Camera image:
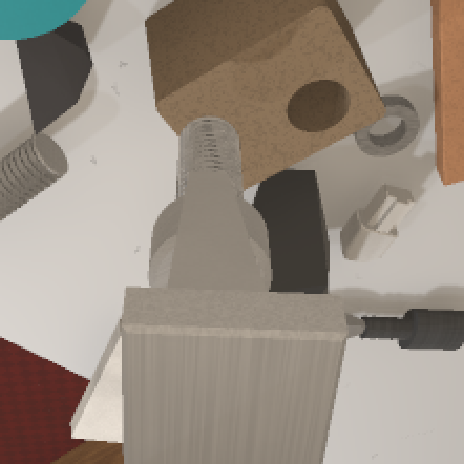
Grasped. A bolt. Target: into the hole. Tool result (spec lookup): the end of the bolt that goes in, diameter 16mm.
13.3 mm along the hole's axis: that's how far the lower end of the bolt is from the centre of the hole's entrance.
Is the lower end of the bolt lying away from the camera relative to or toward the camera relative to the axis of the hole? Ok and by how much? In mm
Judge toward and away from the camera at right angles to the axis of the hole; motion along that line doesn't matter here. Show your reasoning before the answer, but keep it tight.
Tip at (209, 143), hole at (318, 106)
Gap along the axis ≈ 13.3 mm
Pushed straight in, it lands at (203, 110)
Its miss has a component of 28.1 px toward the camera
Scale that way ≈ 2.97 px/mm
Offset = 28.1 / 2.97 = 9.5 mm
=> toward, 9.5 mm
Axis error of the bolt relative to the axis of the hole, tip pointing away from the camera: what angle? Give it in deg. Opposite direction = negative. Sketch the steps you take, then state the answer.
Tip at (209, 143)
10 mm back along its center line: (209, 162)
If it were straight, that would be at (214, 169)
The difference has a component of 7.2 px toward the camera
At about 3.07 px/mm, that's 7.2 / 3.07 = 2.3 mm
Its tail end leans asin(2.3 / 10) = 13° that way, so its tip points away from the camera
=> 13
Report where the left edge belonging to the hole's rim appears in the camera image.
(287, 115)
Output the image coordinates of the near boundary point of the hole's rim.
(313, 81)
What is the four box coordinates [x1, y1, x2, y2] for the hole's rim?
[286, 79, 350, 132]
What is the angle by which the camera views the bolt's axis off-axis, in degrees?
28 degrees
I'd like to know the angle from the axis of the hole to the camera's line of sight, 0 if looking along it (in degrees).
40 degrees
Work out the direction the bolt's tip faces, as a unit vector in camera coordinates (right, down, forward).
[0.02, -0.61, 0.79]
